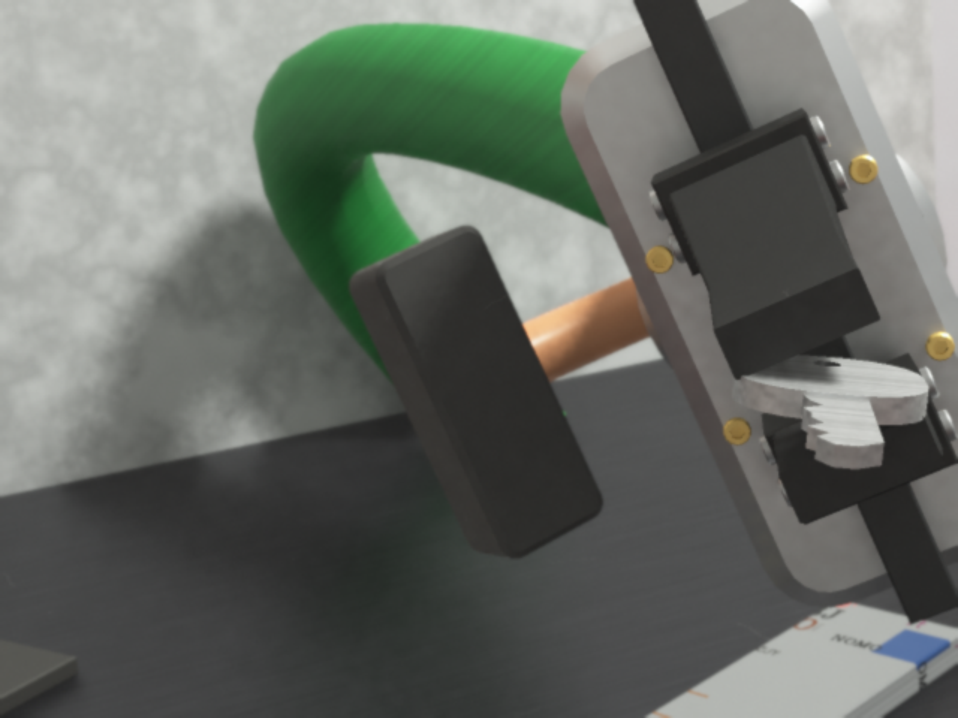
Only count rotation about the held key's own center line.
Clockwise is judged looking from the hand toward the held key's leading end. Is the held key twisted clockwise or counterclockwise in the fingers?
counterclockwise

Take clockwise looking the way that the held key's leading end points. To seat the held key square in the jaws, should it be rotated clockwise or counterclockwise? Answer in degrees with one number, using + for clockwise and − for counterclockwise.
+28.8
